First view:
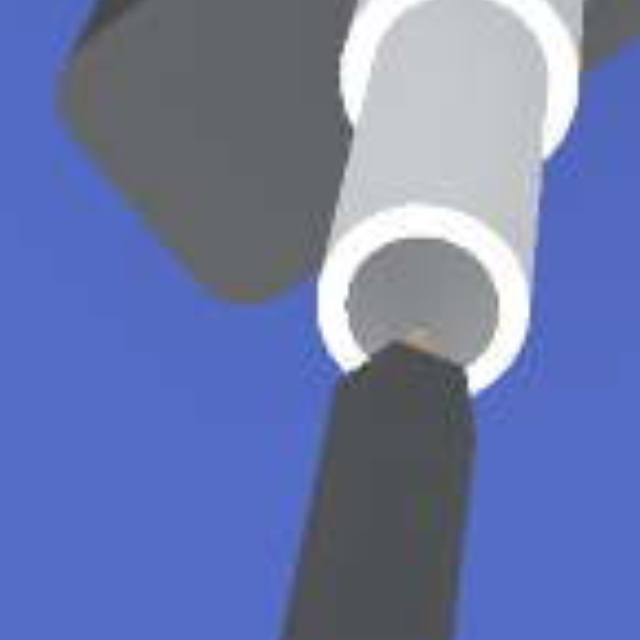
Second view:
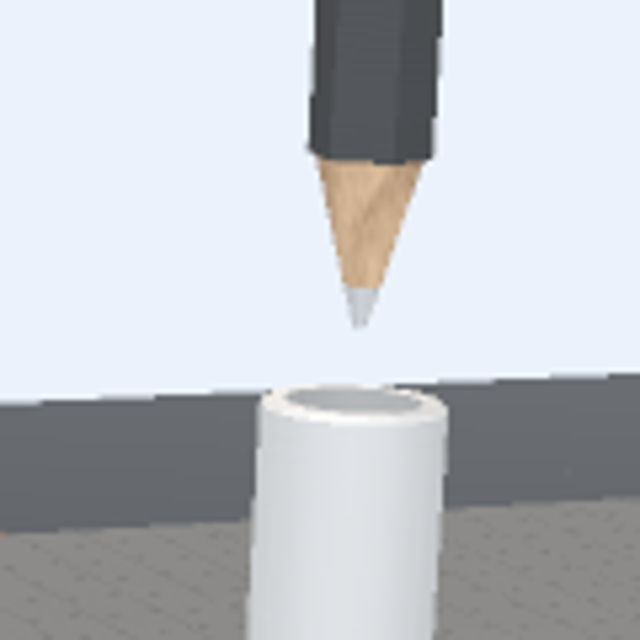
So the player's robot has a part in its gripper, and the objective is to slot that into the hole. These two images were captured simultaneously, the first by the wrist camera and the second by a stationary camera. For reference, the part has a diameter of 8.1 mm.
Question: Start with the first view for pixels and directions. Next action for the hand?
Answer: It's lined up and straight, so push it straight in.
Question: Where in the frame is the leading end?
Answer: (417, 337)
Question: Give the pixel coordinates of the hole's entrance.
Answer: (422, 308)
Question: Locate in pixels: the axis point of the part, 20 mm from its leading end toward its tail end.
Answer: (395, 475)
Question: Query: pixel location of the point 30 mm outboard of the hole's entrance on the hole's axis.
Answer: (388, 517)
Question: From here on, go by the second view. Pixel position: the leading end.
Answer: (359, 327)
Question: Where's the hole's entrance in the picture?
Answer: (354, 400)
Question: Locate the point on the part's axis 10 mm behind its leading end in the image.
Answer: (369, 170)
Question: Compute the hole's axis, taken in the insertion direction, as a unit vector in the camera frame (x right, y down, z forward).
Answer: [-0.04, 0.94, 0.34]
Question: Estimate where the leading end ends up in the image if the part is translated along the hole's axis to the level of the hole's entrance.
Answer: (355, 400)
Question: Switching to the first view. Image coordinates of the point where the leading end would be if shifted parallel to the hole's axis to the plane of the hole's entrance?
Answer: (422, 307)
